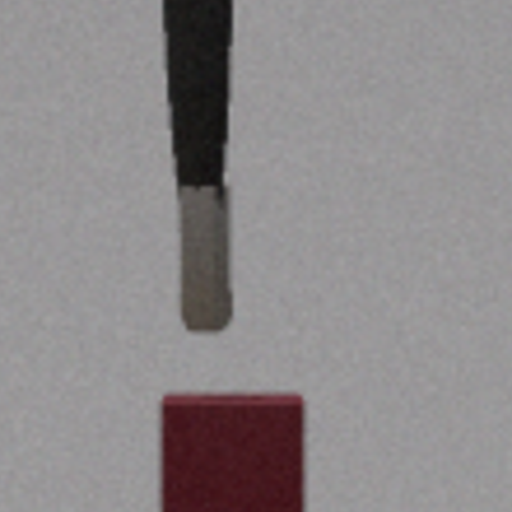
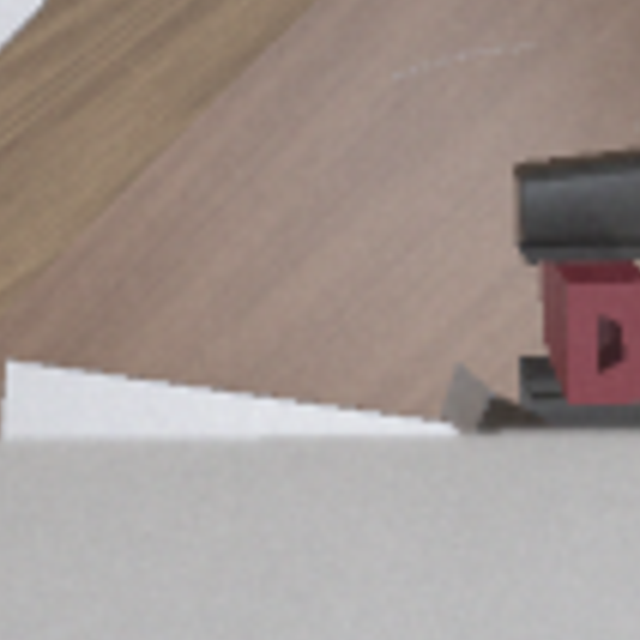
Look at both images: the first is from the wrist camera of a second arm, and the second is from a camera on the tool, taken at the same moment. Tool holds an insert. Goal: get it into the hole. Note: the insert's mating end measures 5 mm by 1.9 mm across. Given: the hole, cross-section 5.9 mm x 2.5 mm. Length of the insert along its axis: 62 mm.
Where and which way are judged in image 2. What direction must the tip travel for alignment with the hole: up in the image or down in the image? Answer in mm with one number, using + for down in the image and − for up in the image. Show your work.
Tip at (456, 387), hole at (610, 343)
Gap along the axis ≈ 4.4 mm
Pushed straight in, it lands at (454, 378)
Its miss has a component of 31.4 px down in the image
Scale that way ≈ 10.61 px/mm
Offset = 31.4 / 10.61 = 3.0 mm
So: -3.0
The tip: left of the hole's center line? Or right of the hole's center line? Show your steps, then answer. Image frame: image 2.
Tip at (456, 387), hole at (610, 343)
Gap along the axis ≈ 4.4 mm
Pushed straight in, it lands at (454, 378)
Its miss has a component of 155.5 px left
Scale that way ≈ 10.78 px/mm
Offset = 155.5 / 10.78 = 14.4 mm
So: Left
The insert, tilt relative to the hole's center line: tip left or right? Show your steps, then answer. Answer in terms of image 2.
Tip at (456, 387)
10 mm back along its center line: (481, 411)
If it were straight, that would be at (459, 411)
The difference has a component of 22.0 px right
At about 11.66 px/mm, that's 22.0 / 11.66 = 1.9 mm
Its tail end leans asin(1.9 / 10) = 11° that way, so its tip points left
So: Left
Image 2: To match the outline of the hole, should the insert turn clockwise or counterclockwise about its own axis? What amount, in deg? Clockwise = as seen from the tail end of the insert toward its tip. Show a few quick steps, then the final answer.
Across its tip, its midline runs from (450, 405) to (462, 369)
Matched to the hole, that would run from (456, 406) to (455, 369)
So it's rolled about 21° clockwise
So: 21° counterclockwise
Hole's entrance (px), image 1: (232, 399)
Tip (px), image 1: (202, 330)
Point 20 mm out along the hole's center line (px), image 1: (232, 151)
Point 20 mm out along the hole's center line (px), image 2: (634, 386)
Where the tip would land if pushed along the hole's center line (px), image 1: (202, 379)
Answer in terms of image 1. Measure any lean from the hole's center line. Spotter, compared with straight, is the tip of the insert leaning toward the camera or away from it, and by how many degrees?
Away from the camera, 11°
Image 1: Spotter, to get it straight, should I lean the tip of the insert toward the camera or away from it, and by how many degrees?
Toward the camera, 11°
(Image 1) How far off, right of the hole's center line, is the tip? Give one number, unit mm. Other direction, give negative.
-2.6
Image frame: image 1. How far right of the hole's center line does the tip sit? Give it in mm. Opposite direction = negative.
-2.6
